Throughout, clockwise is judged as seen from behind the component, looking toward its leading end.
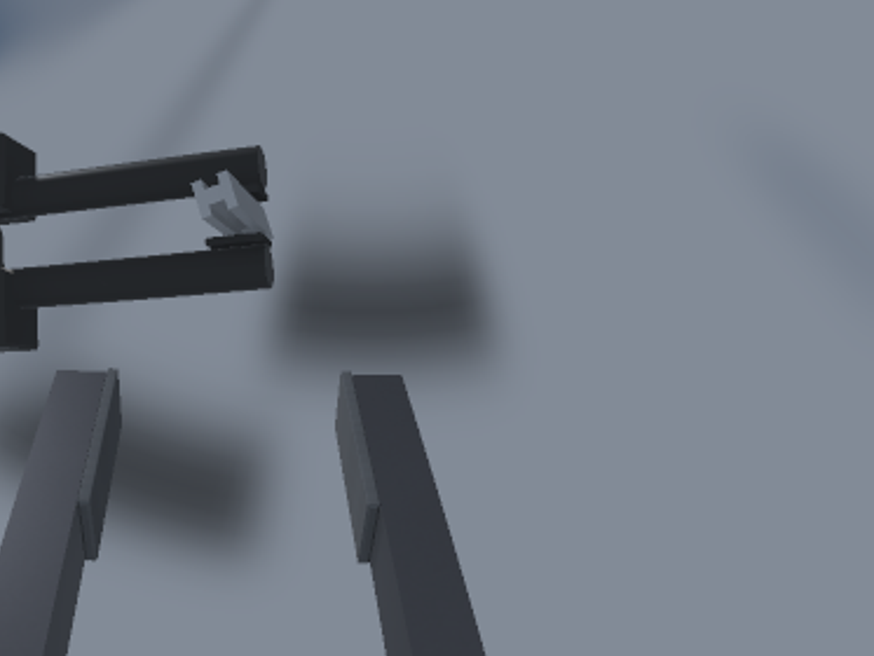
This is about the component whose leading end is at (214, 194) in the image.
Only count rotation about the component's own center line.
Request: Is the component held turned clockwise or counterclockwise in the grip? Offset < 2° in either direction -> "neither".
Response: clockwise
